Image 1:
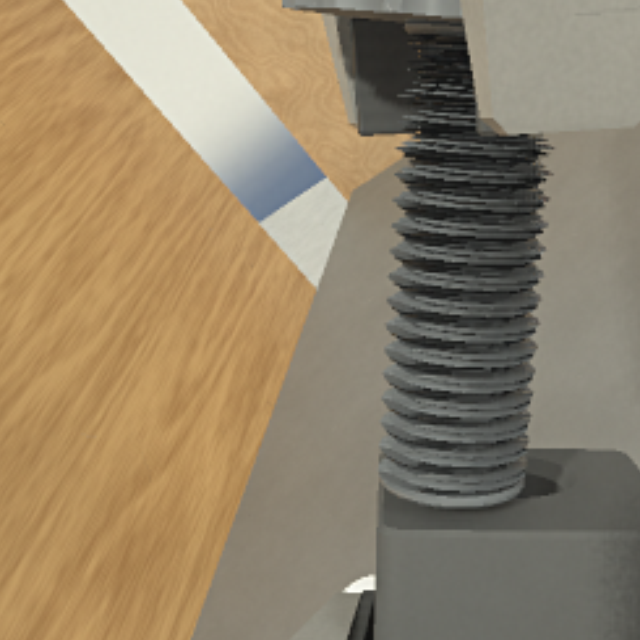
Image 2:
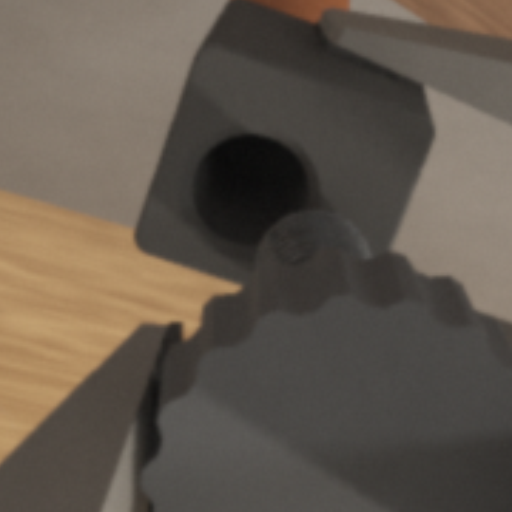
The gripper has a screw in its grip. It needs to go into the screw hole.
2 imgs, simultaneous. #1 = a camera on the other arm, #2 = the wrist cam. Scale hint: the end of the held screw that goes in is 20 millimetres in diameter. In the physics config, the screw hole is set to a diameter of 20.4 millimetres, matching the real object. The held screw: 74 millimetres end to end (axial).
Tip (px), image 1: (451,483)
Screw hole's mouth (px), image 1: (494,474)
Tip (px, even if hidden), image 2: (312,261)
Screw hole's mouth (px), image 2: (249,193)
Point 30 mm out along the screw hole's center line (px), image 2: (234,254)
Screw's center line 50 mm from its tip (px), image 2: (335,395)
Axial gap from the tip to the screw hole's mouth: 2.6 mm
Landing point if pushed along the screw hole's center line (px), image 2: (313,256)
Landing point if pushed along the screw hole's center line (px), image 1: (450,502)
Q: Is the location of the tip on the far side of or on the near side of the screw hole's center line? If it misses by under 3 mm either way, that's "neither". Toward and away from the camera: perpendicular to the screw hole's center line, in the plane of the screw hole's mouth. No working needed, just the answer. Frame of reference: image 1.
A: Near side
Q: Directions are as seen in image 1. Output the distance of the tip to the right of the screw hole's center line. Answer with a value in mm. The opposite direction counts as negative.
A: -5.9
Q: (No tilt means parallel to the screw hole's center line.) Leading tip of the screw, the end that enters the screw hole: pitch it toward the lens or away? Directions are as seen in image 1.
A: Toward the lens
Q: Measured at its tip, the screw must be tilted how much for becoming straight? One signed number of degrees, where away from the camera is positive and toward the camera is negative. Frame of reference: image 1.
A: -4.7°
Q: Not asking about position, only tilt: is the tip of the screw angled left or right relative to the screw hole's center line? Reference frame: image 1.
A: Left
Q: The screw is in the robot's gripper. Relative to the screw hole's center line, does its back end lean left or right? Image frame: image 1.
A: Right
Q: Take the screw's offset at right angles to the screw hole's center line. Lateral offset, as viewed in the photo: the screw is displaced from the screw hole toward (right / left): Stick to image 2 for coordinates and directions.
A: Right
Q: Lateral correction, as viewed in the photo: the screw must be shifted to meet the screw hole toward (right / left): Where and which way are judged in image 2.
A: Left
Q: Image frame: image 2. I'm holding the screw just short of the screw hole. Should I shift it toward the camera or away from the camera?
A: I should shift it toward the camera.
